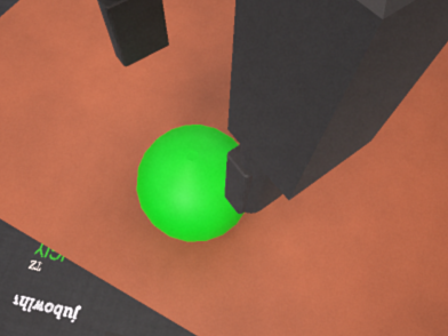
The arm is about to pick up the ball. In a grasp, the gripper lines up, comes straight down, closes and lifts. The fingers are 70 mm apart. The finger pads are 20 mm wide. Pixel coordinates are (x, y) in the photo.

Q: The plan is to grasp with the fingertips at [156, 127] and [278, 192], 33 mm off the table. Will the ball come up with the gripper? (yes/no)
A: yes
